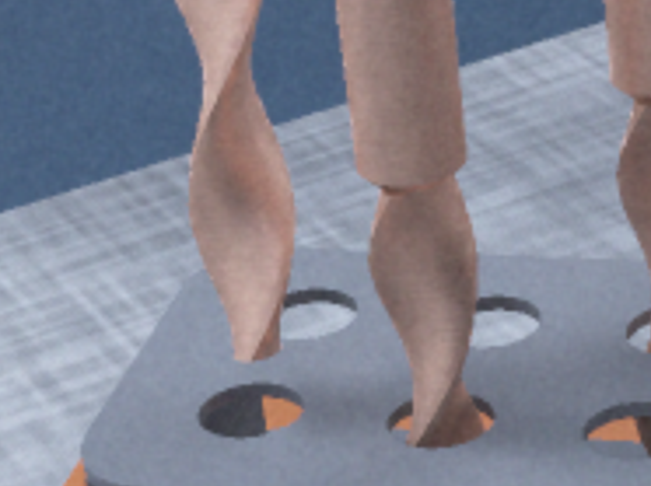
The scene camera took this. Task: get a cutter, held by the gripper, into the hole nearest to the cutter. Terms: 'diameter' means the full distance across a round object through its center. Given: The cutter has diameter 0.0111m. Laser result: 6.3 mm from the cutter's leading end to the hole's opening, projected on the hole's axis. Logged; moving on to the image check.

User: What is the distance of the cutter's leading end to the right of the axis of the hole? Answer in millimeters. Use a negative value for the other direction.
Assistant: 1.6
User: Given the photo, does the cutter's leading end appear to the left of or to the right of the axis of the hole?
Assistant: Right
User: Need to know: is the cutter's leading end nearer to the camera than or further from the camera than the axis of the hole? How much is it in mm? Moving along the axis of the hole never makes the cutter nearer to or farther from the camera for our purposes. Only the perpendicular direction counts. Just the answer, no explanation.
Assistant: Further, 0.8 mm
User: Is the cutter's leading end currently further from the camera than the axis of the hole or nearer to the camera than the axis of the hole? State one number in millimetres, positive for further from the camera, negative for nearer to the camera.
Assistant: 0.8
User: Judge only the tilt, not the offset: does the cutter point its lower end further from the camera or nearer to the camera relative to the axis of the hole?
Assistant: Nearer
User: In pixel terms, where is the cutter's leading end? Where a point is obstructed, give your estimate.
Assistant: (257, 351)
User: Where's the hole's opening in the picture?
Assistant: (250, 410)
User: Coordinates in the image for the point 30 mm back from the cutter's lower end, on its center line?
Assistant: (225, 61)
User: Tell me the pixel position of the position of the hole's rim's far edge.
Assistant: (246, 384)
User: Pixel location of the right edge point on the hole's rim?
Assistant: (303, 402)
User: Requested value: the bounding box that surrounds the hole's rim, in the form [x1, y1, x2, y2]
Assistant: [198, 383, 303, 438]
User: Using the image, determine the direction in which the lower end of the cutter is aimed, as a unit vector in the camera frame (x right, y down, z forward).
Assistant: [0.09, 0.95, 0.31]
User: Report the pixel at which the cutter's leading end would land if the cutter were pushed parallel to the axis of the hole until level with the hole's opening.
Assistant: (265, 404)
